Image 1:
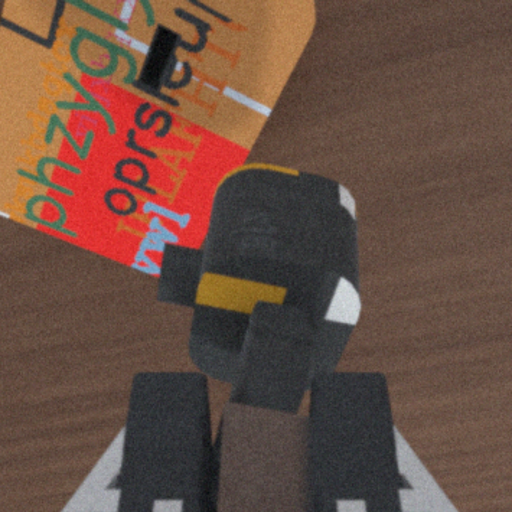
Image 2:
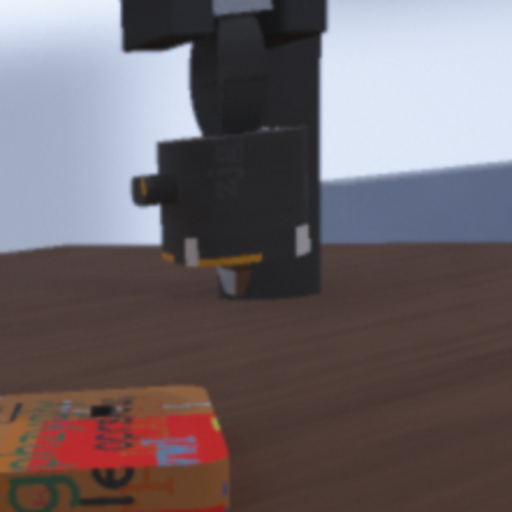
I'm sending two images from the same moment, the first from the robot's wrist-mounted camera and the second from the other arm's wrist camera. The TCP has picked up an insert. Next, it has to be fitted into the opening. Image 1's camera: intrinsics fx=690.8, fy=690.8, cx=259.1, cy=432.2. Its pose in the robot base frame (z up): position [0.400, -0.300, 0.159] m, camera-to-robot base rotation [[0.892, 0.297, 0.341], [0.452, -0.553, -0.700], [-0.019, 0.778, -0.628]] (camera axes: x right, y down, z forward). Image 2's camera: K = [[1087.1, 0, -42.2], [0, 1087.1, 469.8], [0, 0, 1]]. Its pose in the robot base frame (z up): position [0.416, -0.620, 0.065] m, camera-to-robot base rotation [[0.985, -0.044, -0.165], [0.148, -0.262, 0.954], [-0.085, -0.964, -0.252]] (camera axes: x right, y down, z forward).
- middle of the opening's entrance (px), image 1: [158, 60]
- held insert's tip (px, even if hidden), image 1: [279, 212]
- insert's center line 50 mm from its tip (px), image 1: [265, 403]
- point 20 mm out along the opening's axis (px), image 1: [146, 107]
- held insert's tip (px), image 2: [234, 293]
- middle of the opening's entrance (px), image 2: [101, 410]
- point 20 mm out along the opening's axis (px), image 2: [96, 326]
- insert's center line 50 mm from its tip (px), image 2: [225, 54]
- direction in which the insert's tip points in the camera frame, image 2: [0.11, 0.95, 0.29]
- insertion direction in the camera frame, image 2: [0.08, 0.96, 0.25]
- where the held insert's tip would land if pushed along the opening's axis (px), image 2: [237, 408]
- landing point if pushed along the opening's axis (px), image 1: [279, 146]

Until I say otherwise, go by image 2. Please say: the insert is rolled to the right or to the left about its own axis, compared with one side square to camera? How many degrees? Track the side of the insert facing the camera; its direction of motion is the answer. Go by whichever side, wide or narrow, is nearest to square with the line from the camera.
right, 20 deg

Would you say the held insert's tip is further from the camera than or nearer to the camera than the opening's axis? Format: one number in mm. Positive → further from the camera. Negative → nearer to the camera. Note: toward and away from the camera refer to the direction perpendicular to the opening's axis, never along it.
-4.1

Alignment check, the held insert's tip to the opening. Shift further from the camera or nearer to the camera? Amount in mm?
further, 4.1 mm

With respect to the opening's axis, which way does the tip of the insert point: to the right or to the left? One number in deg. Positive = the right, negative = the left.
1

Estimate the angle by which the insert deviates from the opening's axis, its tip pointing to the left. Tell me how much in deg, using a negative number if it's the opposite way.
-1

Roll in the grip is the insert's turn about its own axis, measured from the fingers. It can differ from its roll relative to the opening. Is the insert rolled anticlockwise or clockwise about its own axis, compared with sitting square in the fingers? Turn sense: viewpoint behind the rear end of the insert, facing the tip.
clockwise

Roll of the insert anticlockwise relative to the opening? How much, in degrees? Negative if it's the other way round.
15

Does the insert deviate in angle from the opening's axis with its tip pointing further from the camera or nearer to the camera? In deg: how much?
further, 3 deg

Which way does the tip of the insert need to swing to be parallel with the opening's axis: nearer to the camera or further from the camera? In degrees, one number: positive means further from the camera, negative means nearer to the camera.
-3

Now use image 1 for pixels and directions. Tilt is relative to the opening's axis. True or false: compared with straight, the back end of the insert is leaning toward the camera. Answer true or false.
false

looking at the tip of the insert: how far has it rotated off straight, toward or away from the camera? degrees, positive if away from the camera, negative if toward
-2°
